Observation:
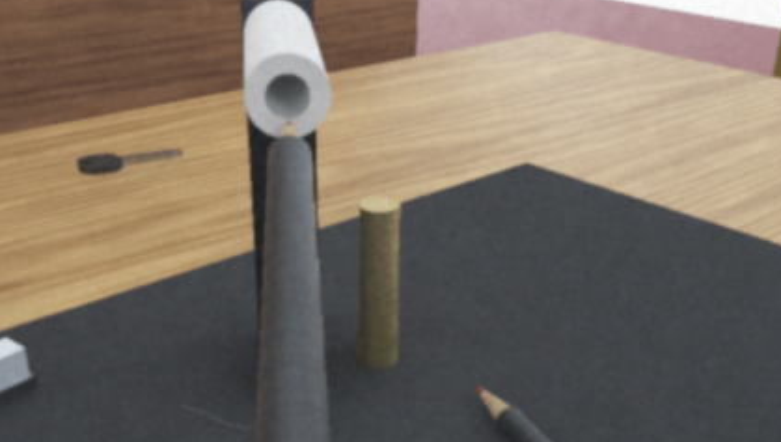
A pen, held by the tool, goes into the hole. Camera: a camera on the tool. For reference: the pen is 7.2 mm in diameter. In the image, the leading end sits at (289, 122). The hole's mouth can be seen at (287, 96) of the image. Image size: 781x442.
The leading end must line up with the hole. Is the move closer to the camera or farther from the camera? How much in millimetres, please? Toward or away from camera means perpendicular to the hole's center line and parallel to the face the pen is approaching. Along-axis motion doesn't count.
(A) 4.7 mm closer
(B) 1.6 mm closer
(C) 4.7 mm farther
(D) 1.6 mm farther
A
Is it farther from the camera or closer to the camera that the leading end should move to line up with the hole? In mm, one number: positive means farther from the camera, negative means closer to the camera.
-4.7
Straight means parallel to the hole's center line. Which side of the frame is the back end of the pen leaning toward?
Left
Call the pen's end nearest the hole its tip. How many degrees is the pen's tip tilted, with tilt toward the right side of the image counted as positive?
3°
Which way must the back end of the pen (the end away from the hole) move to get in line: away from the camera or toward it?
Toward it
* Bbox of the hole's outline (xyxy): [264, 73, 310, 119]
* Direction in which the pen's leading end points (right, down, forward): [-0.08, -0.51, 0.86]
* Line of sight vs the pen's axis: 19°
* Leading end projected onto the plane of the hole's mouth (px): (289, 122)
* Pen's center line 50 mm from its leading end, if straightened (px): (304, 228)
